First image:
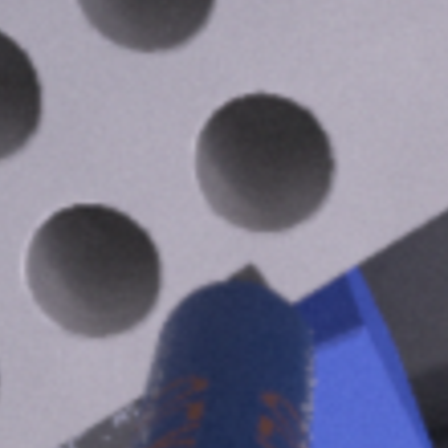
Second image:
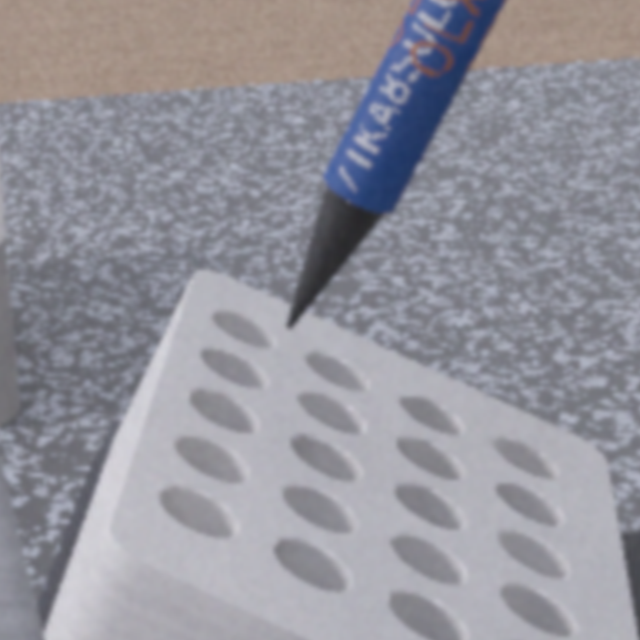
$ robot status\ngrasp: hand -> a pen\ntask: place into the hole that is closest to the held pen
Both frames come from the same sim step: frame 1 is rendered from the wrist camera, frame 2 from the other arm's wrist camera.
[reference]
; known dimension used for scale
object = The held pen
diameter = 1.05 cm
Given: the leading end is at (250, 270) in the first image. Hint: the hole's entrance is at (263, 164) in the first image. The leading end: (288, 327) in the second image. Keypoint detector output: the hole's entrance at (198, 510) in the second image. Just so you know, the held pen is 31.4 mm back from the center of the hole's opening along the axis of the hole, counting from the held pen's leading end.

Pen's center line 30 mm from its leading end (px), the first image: (230, 397)
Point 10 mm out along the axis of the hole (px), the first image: (256, 195)
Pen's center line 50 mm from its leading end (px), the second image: (457, 3)
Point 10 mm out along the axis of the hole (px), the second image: (227, 453)
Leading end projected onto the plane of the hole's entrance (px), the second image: (195, 512)
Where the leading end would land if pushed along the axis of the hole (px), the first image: (272, 163)
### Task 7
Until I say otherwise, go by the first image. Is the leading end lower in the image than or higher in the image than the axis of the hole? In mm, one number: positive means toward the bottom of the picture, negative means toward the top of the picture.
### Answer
-0.1
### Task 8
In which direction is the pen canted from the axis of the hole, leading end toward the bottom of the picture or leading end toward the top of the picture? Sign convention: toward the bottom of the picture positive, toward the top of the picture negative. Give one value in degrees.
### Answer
1
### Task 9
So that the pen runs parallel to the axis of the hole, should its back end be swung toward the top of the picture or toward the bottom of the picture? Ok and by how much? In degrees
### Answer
Down, 1 degree
